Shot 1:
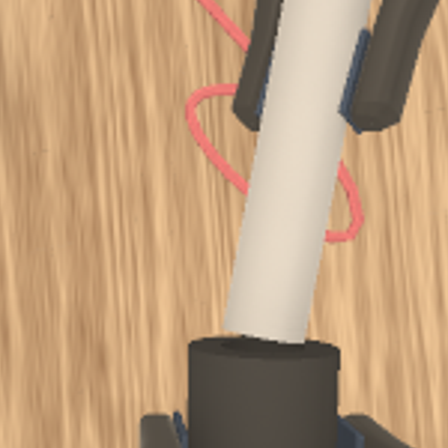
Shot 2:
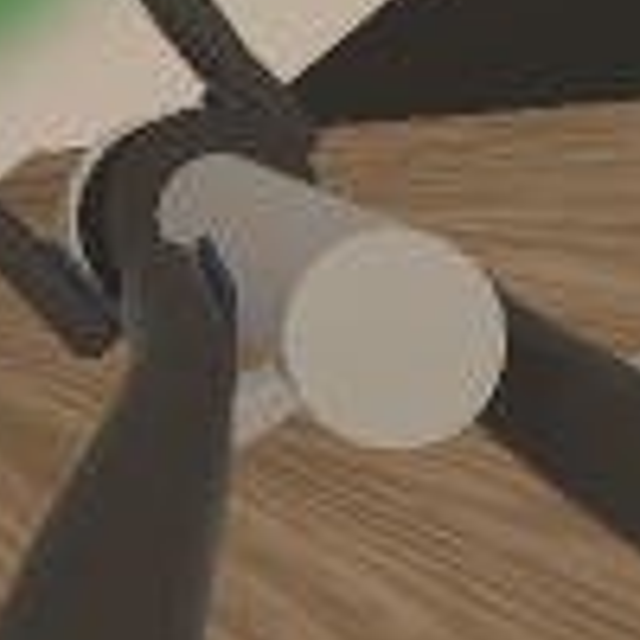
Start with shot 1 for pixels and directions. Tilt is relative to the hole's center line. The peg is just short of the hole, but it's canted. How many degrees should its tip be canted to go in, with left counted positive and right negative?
-9°
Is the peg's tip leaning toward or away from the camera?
It's leaning toward the camera.
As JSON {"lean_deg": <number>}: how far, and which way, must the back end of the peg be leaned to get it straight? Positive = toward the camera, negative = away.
{"lean_deg": 4}
